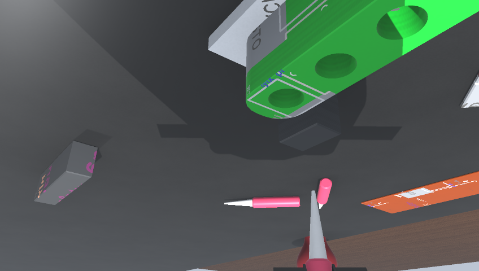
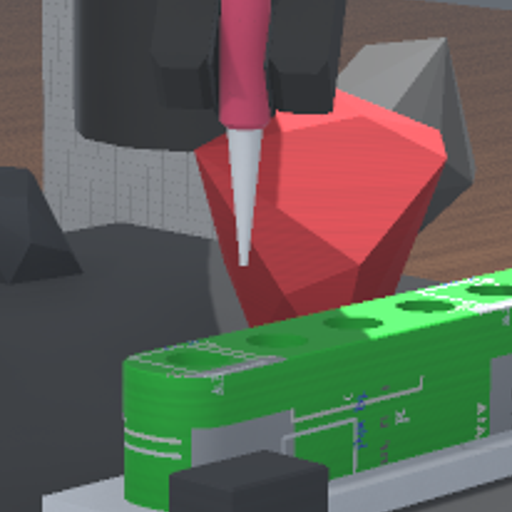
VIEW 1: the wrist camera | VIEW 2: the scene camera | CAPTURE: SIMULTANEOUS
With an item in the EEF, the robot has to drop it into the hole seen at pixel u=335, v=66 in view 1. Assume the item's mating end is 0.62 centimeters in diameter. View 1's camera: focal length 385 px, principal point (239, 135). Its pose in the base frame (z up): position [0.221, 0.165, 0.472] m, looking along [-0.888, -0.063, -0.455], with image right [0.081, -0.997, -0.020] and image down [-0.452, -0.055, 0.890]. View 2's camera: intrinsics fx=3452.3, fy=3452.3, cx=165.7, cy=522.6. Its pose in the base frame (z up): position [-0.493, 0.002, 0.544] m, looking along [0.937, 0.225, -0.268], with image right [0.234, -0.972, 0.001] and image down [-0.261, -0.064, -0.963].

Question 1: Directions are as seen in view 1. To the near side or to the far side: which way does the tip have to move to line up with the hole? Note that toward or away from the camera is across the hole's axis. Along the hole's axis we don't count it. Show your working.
View 1: tip at (313, 191), hole at (335, 66)
View 2: tip at (243, 265), hole at (277, 340)
Let g be the gap along the axis, d the offset away from view 1's camera, and s the offset to the right in view 1
s ≈ -10.6 mm
In view 1 it looks 43.5 mm out along the axis: 0.81 g + 0.59 d + 0.03 s = 43.5
In view 2 it looks 13.1 mm out along the axis: 0.98 g - 0.22 d + 0.02 s = 13.1
Solving: g = 23.1 mm, d = 42.5 mm
=> Near side
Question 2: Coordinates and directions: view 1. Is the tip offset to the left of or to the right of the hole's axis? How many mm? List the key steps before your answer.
Tip at (313, 191), hole at (335, 66)
Gap along the axis ≈ 23.1 mm
Pushed straight in, it lands at (309, 135)
Its miss has a component of 31.7 px left
Scale that way ≈ 2.98 px/mm
Offset = 31.7 / 2.98 = 10.6 mm
=> Left, 10.6 mm
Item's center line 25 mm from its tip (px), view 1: (318, 261)
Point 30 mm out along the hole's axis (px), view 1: (346, 160)
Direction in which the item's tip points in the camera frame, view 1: [0.02, -0.89, 0.46]
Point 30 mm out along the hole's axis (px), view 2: (278, 183)
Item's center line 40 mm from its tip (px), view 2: (245, 36)
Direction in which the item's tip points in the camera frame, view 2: [0.00, 0.96, 0.27]
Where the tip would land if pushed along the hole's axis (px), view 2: (243, 393)
